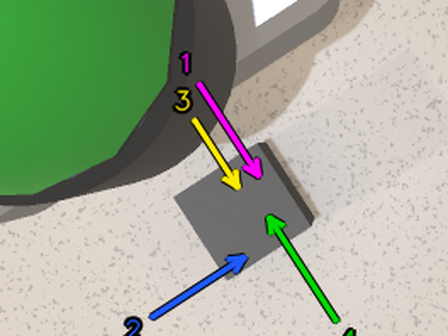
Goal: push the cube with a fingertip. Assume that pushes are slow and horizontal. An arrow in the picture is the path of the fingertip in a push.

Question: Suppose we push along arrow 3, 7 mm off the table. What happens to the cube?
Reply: It slides along with almost no turn.
